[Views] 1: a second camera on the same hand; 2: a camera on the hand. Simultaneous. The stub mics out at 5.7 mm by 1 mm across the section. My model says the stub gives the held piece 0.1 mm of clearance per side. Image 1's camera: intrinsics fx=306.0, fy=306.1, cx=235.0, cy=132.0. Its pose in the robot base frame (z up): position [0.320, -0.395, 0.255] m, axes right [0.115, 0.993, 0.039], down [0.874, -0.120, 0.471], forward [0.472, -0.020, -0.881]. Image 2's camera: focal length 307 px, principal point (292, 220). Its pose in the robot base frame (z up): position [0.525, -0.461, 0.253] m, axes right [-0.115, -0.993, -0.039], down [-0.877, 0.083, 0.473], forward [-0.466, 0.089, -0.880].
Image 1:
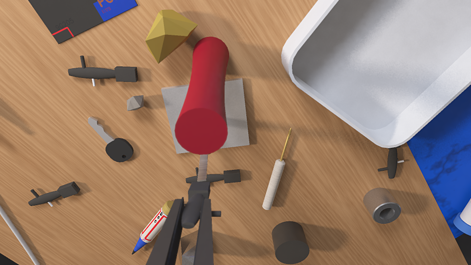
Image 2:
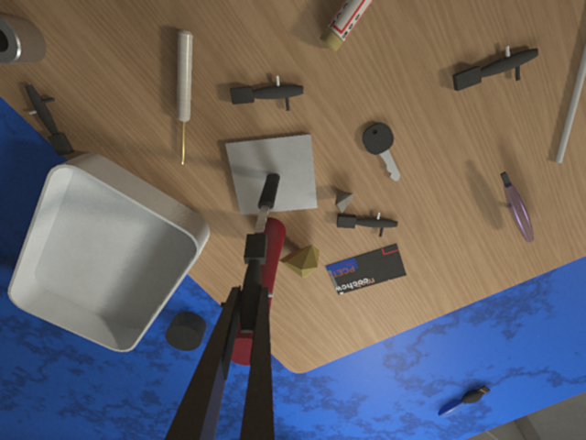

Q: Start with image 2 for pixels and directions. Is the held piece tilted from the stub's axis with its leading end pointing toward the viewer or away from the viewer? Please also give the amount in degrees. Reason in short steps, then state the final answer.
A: Leading end at (257, 237)
50 mm back along its center line: (248, 321)
If it were straight, that would be at (240, 297)
The difference has a component of 26.6 px away from the viewer
At about 1.63 px/mm, that's 26.6 / 1.63 = 16.3 mm
Its back end leans asin(16.3 / 50) = 19° that way, so its leading end points toward the viewer
=> Toward, 19 degrees

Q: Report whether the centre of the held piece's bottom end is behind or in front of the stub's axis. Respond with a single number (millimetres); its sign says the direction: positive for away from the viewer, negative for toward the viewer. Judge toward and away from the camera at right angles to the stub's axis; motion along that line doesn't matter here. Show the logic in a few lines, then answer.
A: Image 2: leading end at (257, 237), stub at (258, 231)
Image 1: leading end at (201, 187), stub at (201, 180)
Let g be the gap along the axis, d the offset away from image 2's camera, and s the offset to the right in image 2
s ≈ 0.0 mm
In image 2 it looks 3.3 mm out along the axis: 0.52 g + 0.85 d = 3.3
In image 1 it looks 3.9 mm out along the axis: 0.6 g - 0.79 d - 0.12 s = 3.9
Solving: g = 6.4 mm, d = -0.1 mm
=> -0.1

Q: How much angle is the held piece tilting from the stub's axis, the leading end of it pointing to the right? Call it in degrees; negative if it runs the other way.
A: -7
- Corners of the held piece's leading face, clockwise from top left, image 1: (191, 181), (210, 181), (210, 192), (192, 192)
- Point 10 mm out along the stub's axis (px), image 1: (200, 190)
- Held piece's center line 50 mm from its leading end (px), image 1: (189, 220)
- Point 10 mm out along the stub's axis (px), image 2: (256, 240)
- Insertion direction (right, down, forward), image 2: [0.04, -0.47, 0.88]
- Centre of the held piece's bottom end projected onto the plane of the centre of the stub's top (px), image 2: (258, 231)
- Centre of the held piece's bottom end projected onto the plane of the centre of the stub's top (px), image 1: (201, 180)
